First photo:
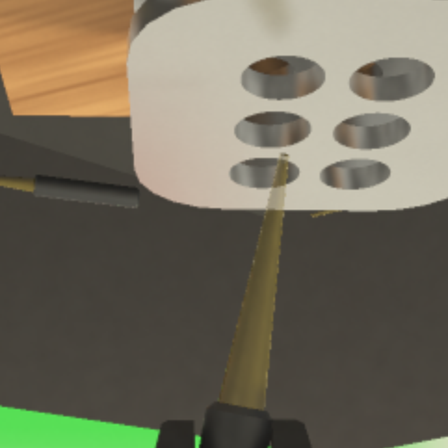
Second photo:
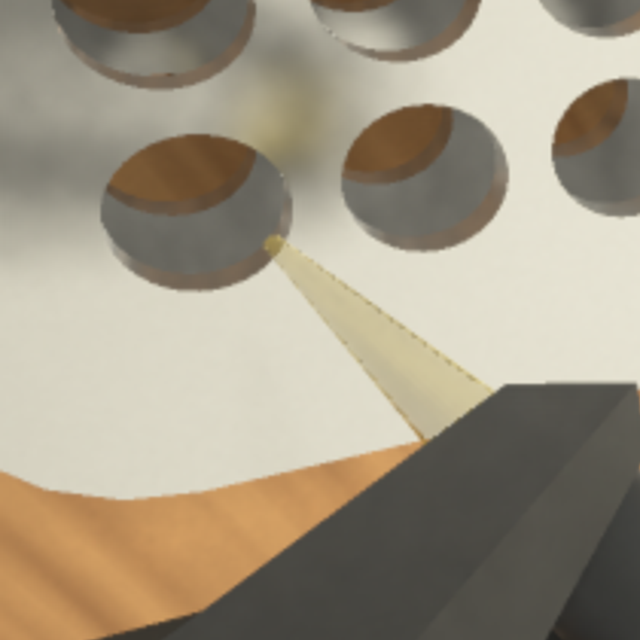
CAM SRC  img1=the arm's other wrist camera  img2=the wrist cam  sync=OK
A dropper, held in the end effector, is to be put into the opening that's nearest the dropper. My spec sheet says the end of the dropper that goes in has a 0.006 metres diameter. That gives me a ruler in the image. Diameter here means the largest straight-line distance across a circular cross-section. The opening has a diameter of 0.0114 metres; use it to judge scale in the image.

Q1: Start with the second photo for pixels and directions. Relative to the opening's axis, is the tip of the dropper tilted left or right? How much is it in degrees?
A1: left, 11°

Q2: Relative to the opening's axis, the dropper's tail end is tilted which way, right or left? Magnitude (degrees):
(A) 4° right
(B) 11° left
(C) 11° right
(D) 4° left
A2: C

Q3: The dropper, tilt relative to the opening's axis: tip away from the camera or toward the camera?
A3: toward

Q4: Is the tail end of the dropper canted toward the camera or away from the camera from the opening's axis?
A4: away
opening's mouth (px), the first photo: [282, 78]
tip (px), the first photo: [284, 154]
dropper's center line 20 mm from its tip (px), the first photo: [259, 302]
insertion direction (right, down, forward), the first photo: [0.00, -0.91, 0.40]
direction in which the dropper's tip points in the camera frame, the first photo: [0.18, -0.97, 0.18]
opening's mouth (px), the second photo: [199, 213]
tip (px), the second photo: [273, 243]
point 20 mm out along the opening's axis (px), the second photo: [237, 309]
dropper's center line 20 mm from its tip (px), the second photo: [419, 380]
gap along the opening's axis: 9.8 mm
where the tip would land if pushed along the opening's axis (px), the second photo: [253, 202]
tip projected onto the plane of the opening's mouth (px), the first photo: [282, 91]
